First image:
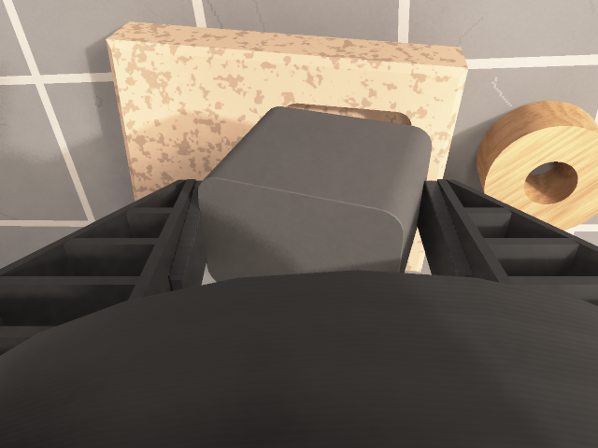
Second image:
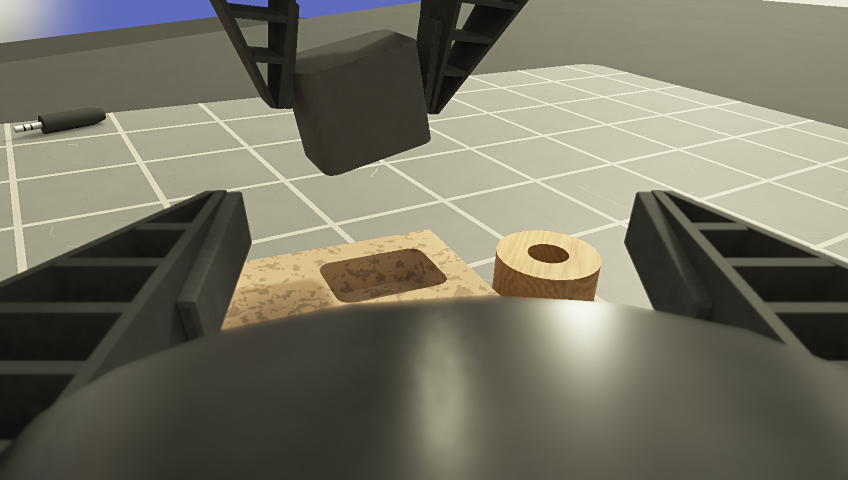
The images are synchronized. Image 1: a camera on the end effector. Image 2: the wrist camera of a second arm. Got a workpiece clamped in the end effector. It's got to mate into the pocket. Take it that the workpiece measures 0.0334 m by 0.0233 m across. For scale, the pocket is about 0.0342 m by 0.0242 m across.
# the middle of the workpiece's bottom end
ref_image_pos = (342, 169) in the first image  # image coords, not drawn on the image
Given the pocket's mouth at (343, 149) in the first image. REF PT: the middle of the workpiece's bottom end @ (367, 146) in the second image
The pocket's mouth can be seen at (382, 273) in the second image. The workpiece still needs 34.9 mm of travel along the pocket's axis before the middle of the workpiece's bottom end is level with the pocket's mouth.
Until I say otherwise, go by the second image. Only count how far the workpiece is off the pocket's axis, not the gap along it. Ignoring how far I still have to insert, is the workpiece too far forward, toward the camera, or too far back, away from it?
It's too far back.
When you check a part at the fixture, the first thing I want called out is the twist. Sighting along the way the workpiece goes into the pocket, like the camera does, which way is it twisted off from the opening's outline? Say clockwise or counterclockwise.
counterclockwise
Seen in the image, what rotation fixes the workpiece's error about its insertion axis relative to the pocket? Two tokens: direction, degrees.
clockwise 2
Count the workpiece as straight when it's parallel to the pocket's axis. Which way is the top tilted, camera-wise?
Toward the camera.
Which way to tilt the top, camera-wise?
Away from the camera.
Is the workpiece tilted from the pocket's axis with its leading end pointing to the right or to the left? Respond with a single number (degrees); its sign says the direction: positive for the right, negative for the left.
11
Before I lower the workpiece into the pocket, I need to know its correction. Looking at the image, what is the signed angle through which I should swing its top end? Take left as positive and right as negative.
-11°
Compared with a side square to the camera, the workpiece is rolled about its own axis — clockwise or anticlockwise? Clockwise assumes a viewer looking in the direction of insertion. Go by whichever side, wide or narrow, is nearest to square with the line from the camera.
Anticlockwise
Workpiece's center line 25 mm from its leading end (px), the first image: (302, 241)
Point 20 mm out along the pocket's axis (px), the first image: (338, 189)
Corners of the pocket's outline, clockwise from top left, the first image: (281, 101), (414, 113), (400, 192), (279, 180)
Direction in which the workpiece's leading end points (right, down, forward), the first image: [0.33, -0.56, 0.76]
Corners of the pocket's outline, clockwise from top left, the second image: (315, 265), (417, 246), (452, 282), (341, 305)
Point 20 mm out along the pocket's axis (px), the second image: (383, 212)
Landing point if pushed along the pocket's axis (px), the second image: (367, 251)
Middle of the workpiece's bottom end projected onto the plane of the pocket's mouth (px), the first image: (350, 99)
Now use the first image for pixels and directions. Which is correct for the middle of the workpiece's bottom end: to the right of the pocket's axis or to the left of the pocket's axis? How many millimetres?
0 mm
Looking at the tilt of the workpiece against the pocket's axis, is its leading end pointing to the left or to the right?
Right
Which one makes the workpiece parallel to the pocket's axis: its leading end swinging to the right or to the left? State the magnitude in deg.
Left, 12 deg
